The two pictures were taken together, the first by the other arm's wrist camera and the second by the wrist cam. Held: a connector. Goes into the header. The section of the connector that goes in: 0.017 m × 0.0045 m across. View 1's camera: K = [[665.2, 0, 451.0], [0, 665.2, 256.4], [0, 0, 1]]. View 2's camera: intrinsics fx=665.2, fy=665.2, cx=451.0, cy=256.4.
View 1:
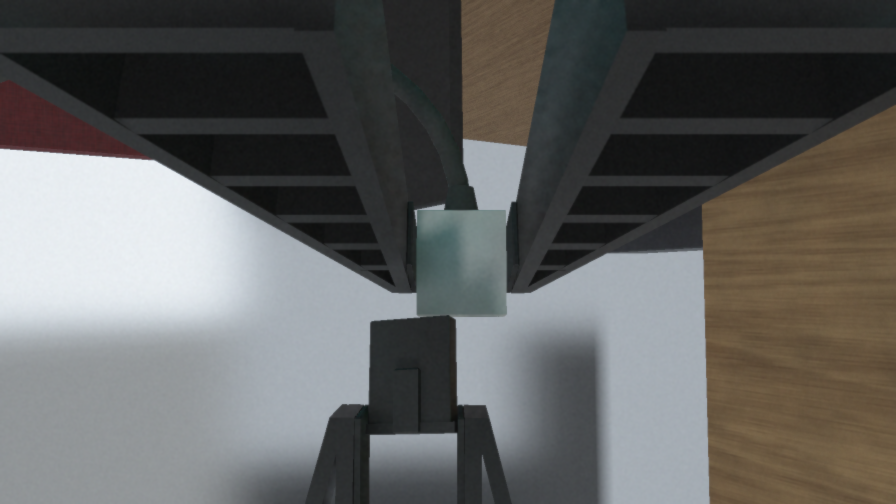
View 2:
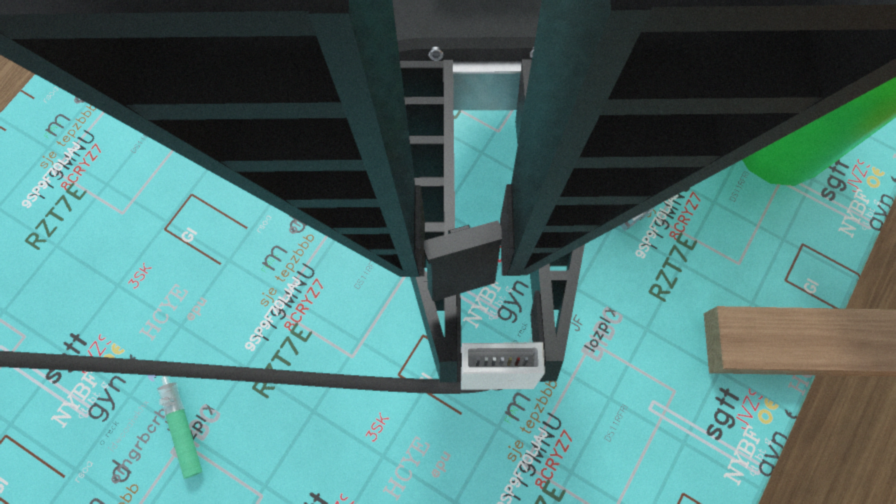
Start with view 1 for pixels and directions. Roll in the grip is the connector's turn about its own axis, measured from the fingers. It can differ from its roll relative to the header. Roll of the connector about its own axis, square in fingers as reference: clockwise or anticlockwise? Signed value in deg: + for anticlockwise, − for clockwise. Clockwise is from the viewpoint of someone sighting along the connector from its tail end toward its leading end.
18.1
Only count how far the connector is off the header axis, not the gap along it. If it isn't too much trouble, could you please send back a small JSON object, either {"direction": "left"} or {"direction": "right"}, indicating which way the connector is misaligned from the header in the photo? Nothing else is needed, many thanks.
{"direction": "left"}
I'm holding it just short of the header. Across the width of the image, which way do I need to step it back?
To the right.
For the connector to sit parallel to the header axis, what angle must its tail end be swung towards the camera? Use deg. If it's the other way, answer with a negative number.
-9.8
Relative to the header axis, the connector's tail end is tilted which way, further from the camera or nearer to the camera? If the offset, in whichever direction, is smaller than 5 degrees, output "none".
nearer
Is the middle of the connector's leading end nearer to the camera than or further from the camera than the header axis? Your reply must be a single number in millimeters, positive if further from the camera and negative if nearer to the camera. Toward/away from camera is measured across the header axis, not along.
-18
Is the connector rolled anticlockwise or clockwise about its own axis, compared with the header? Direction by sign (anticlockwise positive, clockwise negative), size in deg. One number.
18.0
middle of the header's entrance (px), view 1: (461, 316)
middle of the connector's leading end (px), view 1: (412, 319)
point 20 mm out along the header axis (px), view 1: (461, 405)
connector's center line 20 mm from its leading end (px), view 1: (412, 422)
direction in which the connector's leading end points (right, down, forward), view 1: [-0.01, -0.96, 0.28]
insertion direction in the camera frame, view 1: [0.00, -0.99, 0.11]
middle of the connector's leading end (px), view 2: (461, 285)
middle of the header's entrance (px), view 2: (503, 357)
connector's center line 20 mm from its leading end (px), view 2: (463, 244)
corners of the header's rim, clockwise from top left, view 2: (467, 348), (537, 347), (538, 367), (468, 367)
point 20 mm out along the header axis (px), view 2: (509, 338)
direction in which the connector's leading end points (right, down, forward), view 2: [-0.01, 0.51, 0.86]
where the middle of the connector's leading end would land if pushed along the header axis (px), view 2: (461, 286)
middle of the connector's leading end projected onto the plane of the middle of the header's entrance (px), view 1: (412, 314)
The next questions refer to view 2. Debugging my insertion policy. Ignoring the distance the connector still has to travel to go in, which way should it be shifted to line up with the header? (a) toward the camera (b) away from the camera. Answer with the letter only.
a
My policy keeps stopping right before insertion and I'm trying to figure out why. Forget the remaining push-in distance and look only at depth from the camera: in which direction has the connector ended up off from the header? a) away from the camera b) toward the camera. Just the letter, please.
a
